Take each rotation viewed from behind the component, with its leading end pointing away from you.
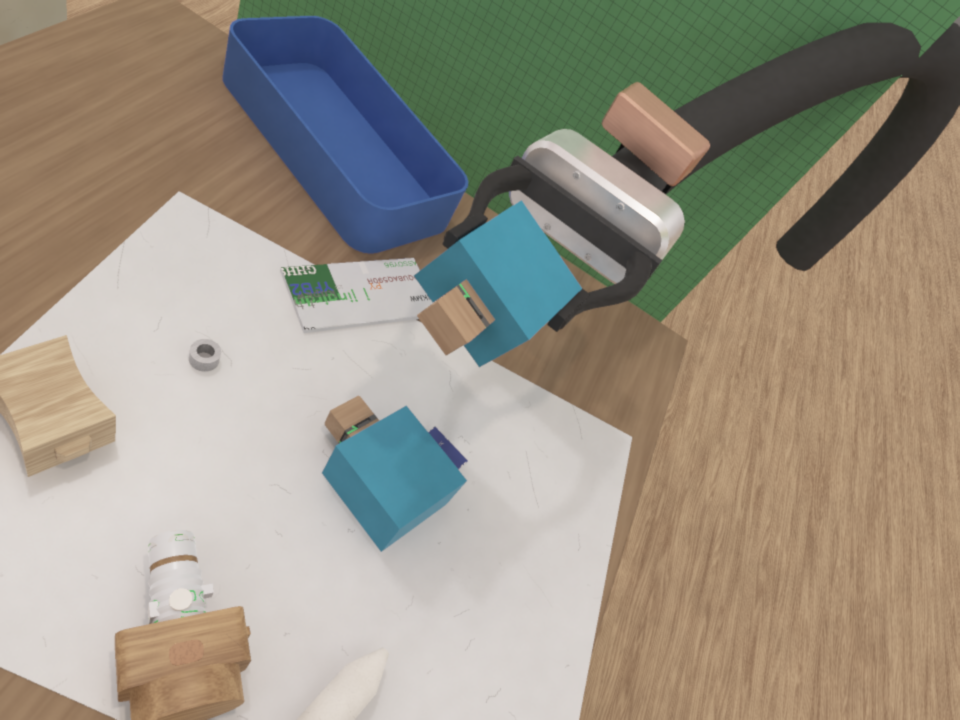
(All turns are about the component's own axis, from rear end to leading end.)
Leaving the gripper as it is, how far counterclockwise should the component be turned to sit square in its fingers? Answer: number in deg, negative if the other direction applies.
-22
